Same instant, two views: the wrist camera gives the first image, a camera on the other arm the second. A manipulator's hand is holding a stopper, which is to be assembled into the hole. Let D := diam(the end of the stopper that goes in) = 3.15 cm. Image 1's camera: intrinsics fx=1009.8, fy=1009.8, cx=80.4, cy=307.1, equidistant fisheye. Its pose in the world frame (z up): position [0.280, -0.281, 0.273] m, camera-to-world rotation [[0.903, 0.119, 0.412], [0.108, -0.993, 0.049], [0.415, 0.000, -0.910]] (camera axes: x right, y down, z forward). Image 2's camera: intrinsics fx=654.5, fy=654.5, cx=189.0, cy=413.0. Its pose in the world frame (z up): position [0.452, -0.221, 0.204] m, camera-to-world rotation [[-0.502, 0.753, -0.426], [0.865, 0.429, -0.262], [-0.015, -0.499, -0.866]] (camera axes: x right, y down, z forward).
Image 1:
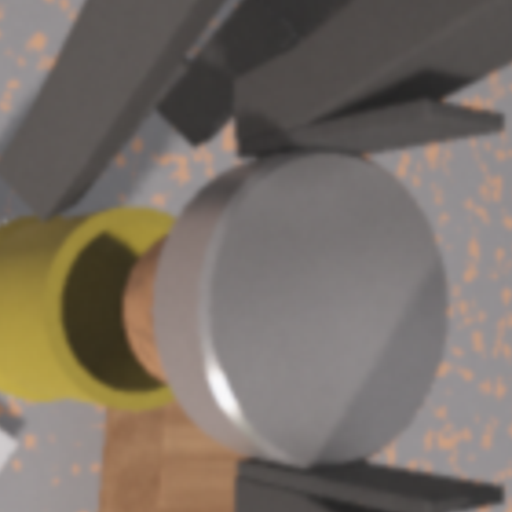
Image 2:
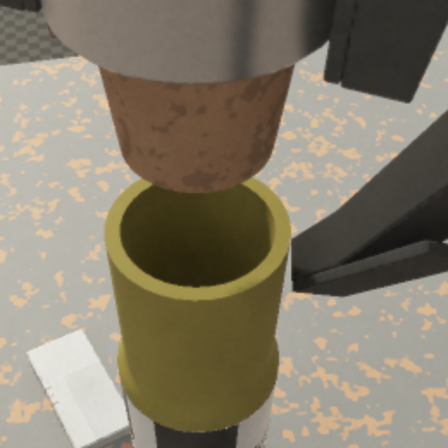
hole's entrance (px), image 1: (138, 308)
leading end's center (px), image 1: (196, 308)
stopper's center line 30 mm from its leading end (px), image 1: (305, 308)
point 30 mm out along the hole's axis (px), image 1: (226, 308)
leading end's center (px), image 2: (196, 139)
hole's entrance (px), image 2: (197, 227)
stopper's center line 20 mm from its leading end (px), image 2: (196, 23)
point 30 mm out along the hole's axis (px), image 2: (196, 90)
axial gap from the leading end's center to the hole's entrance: 20.8 mm
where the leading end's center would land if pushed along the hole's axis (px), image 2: (197, 227)
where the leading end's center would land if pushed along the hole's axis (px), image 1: (138, 308)
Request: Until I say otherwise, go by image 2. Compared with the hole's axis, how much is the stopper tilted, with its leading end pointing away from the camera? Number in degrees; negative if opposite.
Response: 0.0
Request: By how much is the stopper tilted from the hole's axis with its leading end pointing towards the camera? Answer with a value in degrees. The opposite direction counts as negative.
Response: 0.0
